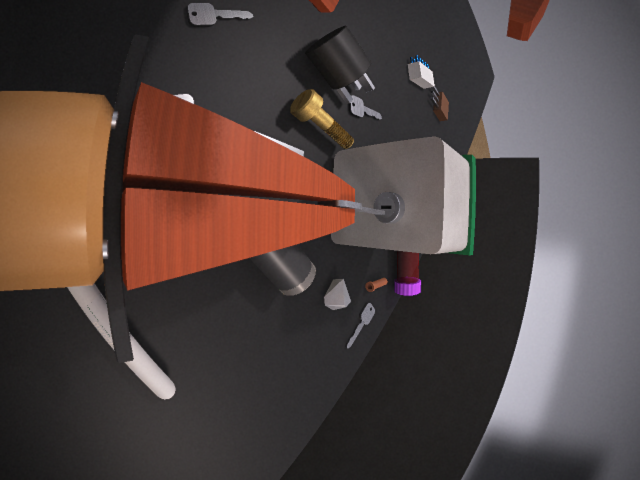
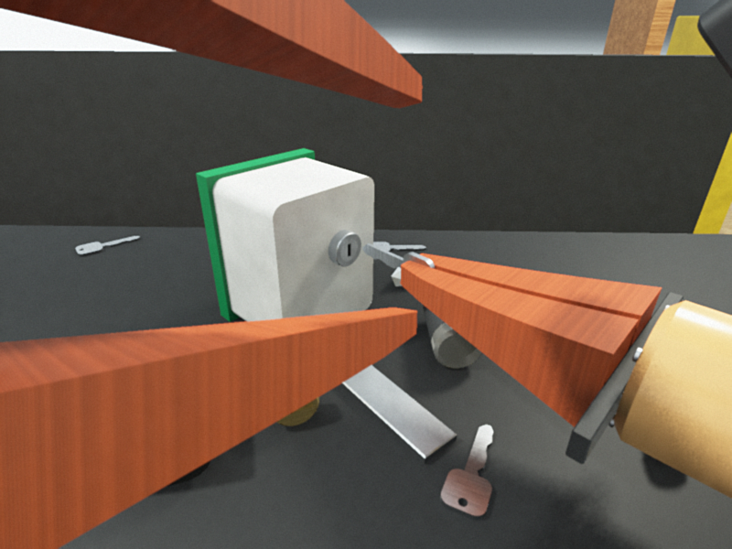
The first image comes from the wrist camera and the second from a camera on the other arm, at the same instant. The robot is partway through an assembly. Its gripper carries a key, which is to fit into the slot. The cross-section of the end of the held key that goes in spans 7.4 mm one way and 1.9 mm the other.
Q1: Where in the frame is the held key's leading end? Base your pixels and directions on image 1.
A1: [382, 213]
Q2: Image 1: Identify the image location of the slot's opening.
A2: [386, 207]
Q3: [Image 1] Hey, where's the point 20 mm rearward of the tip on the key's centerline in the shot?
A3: [363, 209]
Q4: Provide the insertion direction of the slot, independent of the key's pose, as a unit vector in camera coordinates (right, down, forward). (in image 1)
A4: [0.71, -0.02, 0.70]
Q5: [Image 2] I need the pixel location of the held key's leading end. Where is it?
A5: [364, 247]
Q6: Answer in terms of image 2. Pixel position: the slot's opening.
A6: [349, 250]
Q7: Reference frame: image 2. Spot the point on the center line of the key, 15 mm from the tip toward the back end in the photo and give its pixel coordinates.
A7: [383, 256]
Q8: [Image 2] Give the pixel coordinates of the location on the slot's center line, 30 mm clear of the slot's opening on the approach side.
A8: [388, 267]
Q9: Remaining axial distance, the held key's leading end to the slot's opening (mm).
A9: 7.7 mm
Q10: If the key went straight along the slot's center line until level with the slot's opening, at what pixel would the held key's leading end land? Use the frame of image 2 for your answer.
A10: [354, 243]
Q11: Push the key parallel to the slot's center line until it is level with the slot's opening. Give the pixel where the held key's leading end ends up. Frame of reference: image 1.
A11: [389, 214]
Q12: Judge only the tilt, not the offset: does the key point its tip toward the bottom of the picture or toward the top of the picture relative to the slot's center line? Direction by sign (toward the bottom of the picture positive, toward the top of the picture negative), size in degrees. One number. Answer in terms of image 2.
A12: -1
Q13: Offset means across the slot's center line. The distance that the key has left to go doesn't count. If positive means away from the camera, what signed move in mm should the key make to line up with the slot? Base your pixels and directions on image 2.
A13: -2.0 mm
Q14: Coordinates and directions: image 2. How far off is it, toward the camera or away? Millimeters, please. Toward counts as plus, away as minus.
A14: -2.0 mm
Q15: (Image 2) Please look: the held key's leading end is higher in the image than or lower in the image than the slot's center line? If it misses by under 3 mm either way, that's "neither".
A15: Higher
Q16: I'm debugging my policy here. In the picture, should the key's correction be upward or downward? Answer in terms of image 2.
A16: Downward
